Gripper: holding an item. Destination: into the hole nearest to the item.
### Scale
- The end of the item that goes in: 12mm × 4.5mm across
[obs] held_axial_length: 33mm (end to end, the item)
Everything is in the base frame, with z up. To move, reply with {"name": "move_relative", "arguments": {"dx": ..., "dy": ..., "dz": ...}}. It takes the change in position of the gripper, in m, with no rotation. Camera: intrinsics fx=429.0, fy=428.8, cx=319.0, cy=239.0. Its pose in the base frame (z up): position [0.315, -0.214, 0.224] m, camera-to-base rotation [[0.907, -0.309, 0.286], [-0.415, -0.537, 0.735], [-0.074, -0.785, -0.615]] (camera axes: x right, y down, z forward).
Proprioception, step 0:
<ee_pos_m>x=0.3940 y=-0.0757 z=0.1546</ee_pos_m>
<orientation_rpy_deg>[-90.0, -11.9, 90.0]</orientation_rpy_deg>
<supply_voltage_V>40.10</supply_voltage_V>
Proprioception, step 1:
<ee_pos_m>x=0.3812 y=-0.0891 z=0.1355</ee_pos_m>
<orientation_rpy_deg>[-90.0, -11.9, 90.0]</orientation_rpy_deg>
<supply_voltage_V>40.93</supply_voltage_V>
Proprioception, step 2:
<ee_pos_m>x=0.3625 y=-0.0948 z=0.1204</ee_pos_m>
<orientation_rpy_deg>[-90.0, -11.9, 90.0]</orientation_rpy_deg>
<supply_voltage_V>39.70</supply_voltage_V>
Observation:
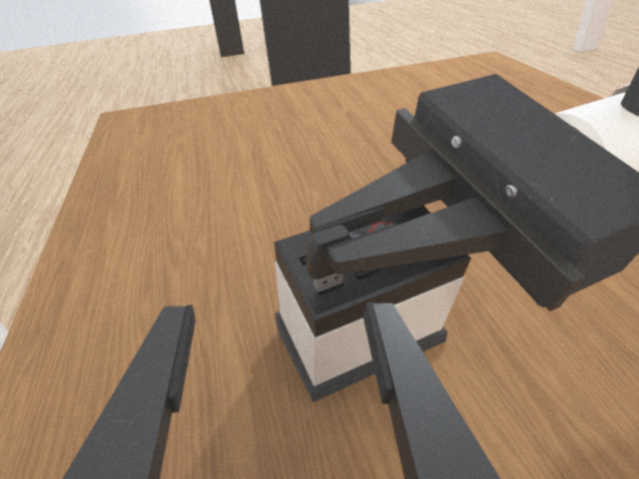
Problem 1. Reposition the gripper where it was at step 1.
{"name": "move_relative", "arguments": {"dx": 0.0187, "dy": 0.0057, "dz": 0.0151}}
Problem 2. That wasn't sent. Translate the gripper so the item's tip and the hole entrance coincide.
{"name": "move_relative", "arguments": {"dx": 0.0010, "dy": 0.0005, "dz": -0.0024}}
